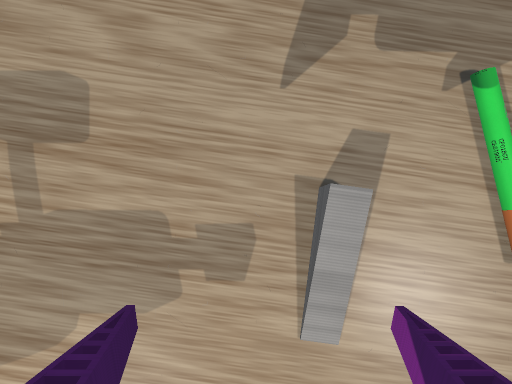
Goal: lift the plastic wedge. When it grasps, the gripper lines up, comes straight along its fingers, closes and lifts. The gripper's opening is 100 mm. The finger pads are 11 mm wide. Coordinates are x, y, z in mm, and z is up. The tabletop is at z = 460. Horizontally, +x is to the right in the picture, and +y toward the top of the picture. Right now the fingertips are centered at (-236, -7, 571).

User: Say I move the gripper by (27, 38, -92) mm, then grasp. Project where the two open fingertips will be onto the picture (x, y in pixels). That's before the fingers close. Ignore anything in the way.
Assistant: (223, 216) and (374, 217)

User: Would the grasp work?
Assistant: Yes
